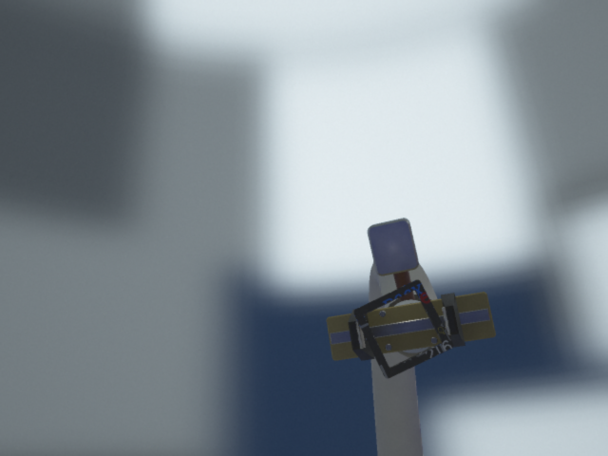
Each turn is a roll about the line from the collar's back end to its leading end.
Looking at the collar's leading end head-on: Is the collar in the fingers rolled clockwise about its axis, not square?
No

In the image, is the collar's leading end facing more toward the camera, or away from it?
Toward

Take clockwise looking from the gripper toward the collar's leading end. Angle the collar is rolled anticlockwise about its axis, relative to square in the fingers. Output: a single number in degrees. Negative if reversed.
-17
